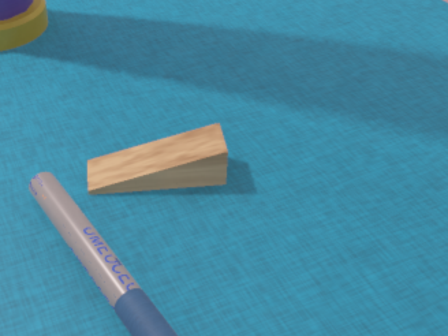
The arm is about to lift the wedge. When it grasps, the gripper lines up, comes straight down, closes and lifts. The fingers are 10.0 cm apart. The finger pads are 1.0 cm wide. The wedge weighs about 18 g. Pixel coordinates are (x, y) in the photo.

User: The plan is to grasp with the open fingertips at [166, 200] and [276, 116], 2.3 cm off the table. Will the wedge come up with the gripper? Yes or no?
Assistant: No
